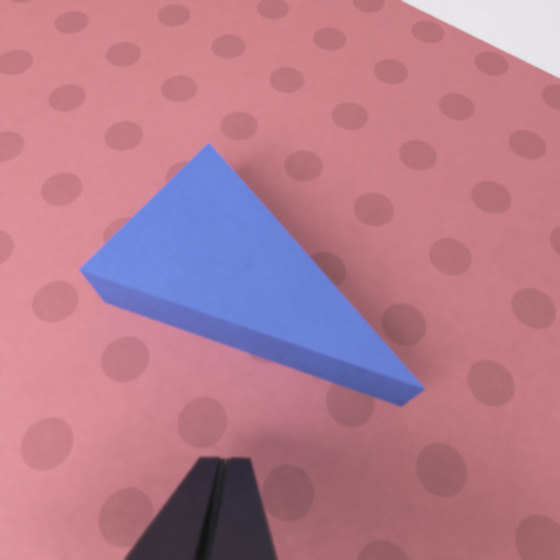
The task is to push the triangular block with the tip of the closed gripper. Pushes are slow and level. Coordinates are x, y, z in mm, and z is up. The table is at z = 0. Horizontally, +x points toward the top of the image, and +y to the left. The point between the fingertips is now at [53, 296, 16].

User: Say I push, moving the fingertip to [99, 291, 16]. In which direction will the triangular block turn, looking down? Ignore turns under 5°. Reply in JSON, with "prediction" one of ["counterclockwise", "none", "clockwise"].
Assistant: {"prediction": "counterclockwise"}
